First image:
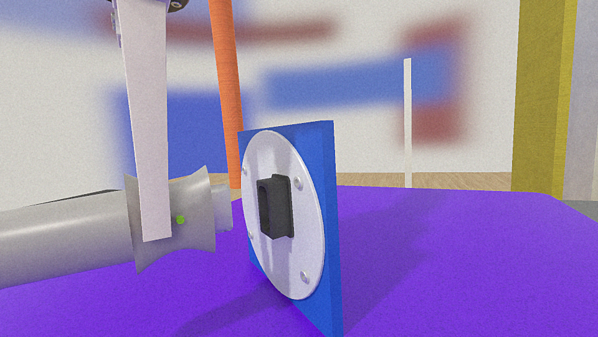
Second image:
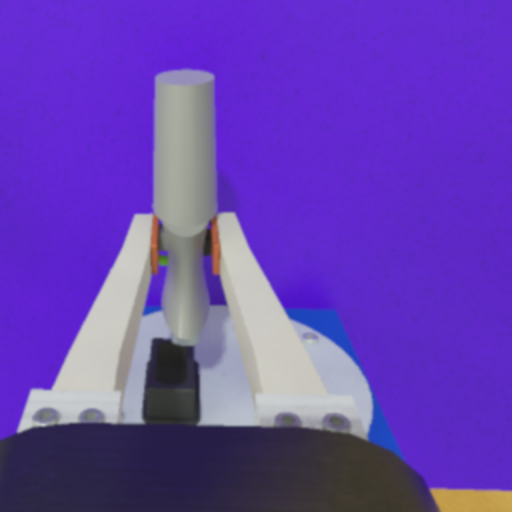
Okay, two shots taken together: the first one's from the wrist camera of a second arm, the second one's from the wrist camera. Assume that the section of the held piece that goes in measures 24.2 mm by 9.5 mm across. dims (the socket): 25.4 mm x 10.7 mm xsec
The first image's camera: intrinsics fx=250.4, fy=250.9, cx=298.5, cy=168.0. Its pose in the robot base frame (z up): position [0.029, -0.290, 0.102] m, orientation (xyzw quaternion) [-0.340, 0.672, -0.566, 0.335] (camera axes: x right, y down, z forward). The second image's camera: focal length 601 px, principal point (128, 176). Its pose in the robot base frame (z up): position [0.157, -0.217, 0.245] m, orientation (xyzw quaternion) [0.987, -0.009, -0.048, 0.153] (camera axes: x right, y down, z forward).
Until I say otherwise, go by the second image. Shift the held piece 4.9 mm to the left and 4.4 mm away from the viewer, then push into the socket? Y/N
Yes. It's already straight, so go ahead.
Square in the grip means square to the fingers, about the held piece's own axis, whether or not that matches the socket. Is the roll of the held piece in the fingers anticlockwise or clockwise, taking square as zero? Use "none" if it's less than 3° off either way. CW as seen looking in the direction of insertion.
none
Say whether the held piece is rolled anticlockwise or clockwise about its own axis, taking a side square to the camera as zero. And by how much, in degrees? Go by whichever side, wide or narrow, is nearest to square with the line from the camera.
0°
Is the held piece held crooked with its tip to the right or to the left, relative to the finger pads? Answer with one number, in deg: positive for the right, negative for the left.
-1
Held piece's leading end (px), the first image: (228, 206)
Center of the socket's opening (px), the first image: (264, 209)
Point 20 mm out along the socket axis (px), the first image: (227, 217)
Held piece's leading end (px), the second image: (185, 325)
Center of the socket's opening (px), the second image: (171, 361)
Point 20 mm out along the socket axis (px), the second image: (171, 311)
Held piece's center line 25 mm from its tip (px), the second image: (185, 257)
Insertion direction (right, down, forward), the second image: [0.03, 0.95, 0.30]
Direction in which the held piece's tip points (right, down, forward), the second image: [0.03, 0.95, 0.32]
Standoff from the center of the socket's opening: 17.4 mm
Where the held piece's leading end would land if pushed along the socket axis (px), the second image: (185, 369)
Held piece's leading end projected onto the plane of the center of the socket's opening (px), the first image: (259, 199)
